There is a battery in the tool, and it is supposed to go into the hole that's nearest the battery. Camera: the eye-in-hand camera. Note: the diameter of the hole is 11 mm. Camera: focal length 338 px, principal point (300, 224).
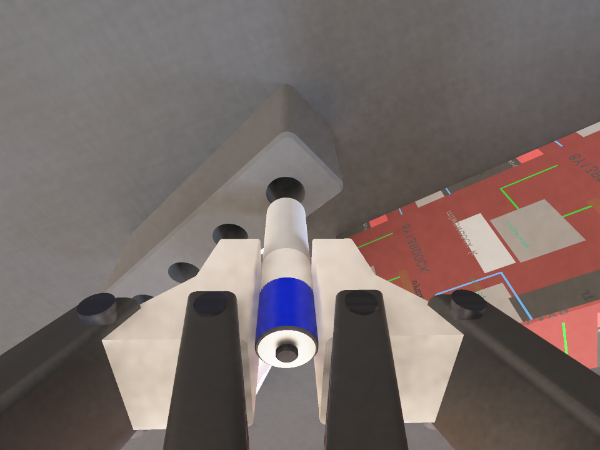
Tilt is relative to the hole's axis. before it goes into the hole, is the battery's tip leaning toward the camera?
no
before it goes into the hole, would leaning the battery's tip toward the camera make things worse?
no
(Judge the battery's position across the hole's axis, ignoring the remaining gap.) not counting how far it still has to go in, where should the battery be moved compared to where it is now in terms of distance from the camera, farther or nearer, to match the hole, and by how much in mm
nearer, 3.1 mm
